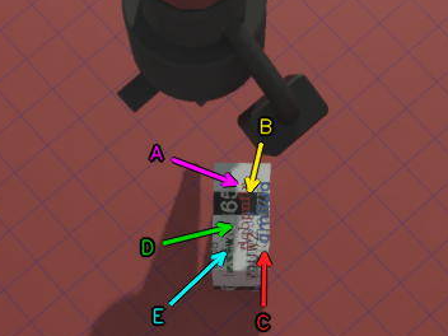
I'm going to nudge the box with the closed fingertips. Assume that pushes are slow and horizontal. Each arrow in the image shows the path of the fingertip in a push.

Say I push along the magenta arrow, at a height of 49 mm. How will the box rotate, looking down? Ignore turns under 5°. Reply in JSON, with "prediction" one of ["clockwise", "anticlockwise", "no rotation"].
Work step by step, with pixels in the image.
The push goes from [173, 159] to [234, 183].
In the image, it goes mostly right.
The center of mass is at [241, 229].
The push's line passes above the center of mass.
Pushing right, above the center of mass, turns it clockwise.
Answer: {"prediction": "clockwise"}
